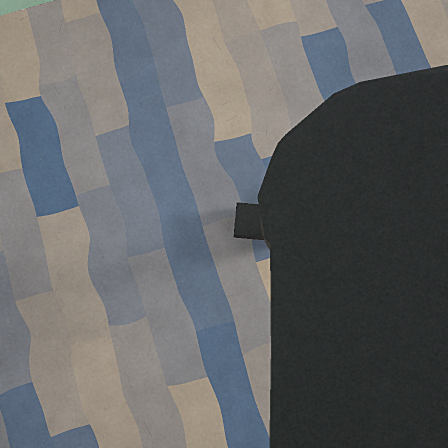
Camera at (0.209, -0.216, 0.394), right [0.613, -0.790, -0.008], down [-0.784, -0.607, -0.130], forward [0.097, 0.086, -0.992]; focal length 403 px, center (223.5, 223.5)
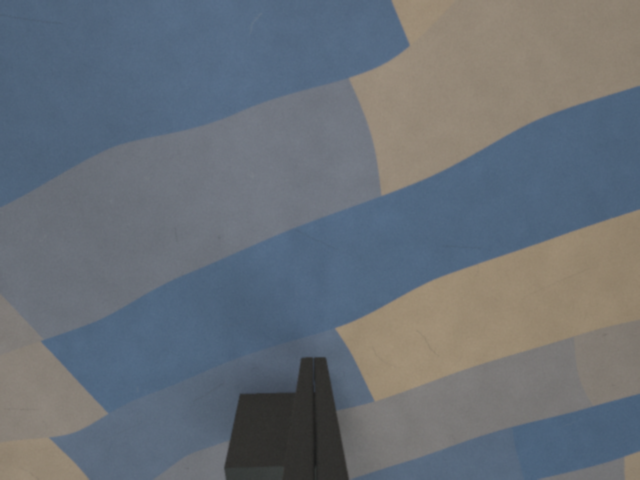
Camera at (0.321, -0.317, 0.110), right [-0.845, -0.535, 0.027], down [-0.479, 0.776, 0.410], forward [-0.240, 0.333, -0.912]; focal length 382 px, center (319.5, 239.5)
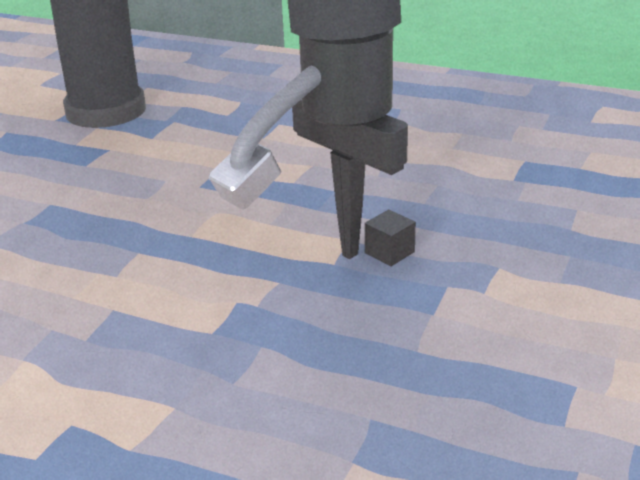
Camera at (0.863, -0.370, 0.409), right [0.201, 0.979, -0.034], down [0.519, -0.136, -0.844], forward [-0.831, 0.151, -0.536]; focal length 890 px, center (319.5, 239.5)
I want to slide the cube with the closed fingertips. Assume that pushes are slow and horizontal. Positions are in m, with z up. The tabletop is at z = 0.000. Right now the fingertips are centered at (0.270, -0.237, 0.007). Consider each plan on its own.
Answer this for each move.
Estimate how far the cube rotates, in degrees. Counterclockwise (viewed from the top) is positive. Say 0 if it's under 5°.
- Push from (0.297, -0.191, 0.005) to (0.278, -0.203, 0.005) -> -8
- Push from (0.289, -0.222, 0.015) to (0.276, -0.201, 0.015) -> 22
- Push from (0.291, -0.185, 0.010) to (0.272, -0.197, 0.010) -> 0
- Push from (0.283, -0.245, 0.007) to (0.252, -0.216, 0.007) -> -34
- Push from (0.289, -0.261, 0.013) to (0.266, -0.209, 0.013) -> 0
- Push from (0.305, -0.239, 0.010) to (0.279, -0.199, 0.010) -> 28
